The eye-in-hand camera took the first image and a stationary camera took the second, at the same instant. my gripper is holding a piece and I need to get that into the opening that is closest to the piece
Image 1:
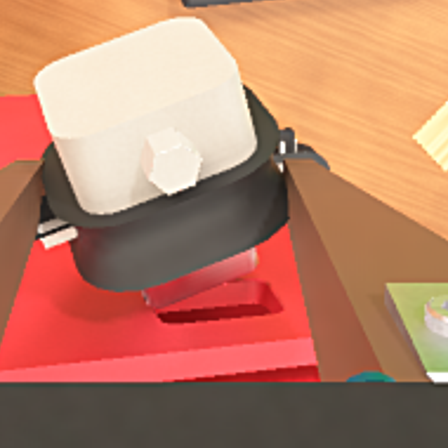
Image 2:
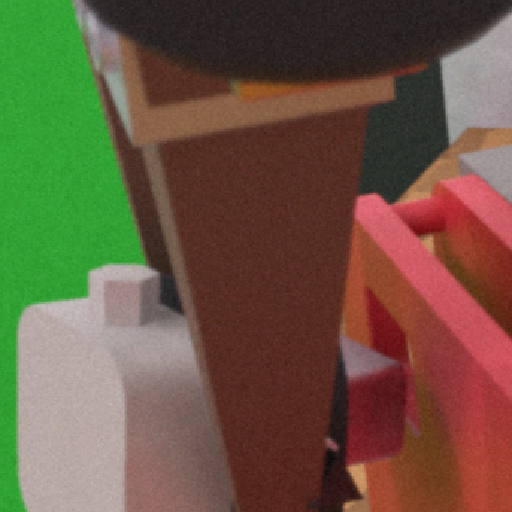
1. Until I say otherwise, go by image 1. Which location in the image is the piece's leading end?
[196, 270]
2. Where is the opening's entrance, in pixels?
[216, 300]
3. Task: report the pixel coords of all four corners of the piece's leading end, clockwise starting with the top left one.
[137, 272], [238, 232], [260, 269], [152, 312]
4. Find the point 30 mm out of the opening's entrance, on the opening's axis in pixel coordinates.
[217, 134]
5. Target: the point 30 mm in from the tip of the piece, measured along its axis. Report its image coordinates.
[148, 127]
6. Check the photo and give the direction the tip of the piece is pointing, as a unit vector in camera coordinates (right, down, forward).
[0.25, 0.79, 0.55]
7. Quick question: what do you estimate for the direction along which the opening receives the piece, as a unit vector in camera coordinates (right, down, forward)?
[0.00, 0.94, 0.34]
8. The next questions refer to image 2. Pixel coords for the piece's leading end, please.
[362, 390]
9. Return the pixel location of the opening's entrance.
[391, 358]
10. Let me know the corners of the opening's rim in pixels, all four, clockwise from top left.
[363, 281], [409, 340], [421, 439], [375, 374]
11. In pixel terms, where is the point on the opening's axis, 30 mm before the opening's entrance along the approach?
[159, 410]
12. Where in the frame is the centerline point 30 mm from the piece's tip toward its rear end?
[146, 427]
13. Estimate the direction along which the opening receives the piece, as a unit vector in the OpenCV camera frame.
[0.94, -0.20, 0.28]
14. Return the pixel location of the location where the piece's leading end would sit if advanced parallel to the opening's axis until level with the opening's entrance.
[399, 381]
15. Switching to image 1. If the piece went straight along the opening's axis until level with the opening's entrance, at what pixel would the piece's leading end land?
[196, 296]
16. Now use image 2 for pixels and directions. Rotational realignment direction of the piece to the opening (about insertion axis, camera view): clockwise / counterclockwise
clockwise
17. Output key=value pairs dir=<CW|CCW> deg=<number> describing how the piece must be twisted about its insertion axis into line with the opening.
dir=CW deg=2
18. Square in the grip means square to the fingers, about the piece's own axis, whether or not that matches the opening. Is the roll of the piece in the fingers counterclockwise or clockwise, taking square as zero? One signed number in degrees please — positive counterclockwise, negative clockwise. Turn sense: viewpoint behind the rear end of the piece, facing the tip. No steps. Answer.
16
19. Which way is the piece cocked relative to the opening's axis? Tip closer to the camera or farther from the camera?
farther
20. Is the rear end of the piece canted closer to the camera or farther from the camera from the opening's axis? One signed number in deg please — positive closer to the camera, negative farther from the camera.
21
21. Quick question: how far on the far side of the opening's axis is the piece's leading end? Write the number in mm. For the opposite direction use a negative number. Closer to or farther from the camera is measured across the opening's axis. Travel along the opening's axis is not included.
-1.8
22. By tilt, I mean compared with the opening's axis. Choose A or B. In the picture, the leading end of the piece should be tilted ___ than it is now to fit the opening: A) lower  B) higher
B
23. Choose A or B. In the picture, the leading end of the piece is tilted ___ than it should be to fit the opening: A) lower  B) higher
A
